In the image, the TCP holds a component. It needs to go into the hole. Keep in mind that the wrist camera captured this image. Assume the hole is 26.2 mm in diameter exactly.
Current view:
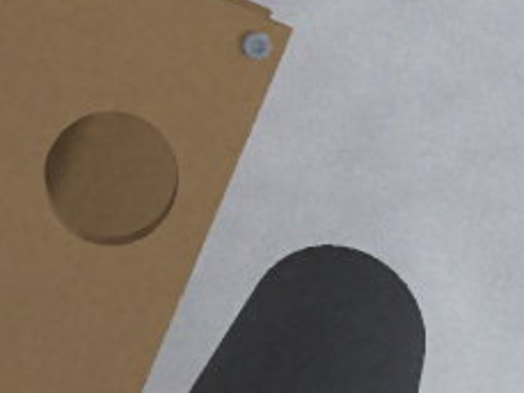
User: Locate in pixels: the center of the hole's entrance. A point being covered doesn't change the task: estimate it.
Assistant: (111, 178)
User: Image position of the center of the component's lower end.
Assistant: (334, 335)
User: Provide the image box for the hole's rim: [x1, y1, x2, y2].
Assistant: [43, 110, 178, 246]
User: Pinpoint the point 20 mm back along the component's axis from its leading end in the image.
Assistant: (316, 381)
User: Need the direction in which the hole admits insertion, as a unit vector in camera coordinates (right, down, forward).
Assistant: [0.00, 0.01, 1.00]
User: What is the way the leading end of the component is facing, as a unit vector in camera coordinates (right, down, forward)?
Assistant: [0.26, 0.02, 0.97]
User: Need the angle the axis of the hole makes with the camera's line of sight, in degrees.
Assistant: 11°
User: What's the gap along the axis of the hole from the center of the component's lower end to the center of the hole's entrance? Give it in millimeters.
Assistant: Hard to tell from nearly end-on: about 72 to 104 mm. A look from the side would settle it.
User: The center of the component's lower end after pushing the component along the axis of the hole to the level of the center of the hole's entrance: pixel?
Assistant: (263, 194)
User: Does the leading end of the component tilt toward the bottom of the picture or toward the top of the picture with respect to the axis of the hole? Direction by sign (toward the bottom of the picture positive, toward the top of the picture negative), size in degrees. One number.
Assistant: 0
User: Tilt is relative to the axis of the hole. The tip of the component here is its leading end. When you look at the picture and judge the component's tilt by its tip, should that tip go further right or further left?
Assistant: The tip should go further left.
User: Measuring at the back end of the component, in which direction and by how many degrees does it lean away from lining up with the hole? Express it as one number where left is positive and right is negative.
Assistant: +15°
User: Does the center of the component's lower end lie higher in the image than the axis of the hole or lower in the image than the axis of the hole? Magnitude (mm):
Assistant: Lower, 3.1 mm
